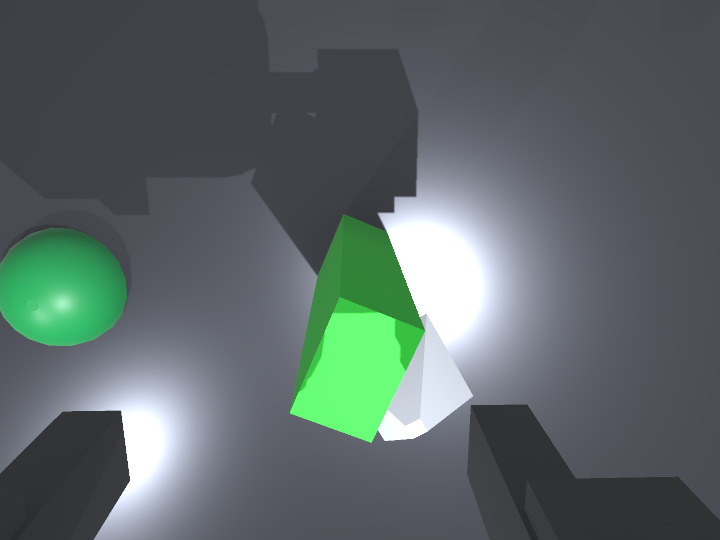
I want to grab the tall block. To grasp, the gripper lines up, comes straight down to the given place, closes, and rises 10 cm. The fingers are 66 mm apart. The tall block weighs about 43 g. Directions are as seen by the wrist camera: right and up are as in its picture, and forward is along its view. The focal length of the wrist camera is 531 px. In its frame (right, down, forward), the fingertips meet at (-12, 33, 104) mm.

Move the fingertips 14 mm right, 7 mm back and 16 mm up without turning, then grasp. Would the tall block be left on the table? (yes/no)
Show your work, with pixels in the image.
Open fingertips: (191, 363) and (552, 358)
Their height above the table: 108 mm
Way in: clear.
Between the pads: nothing. They close 6 mm short of it.
Answer: yes

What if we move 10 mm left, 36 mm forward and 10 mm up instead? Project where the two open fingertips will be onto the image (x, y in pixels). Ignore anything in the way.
(149, 358) and (402, 354)

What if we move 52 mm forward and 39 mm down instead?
(206, 519) and (431, 515)

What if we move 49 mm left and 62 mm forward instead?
(58, 377) and (272, 374)

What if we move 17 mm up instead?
(128, 355) and (467, 350)

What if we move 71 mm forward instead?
(223, 371) and (423, 369)

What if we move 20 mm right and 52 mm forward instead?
(275, 384) and (500, 381)

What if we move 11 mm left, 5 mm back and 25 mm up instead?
(57, 316) and (413, 312)
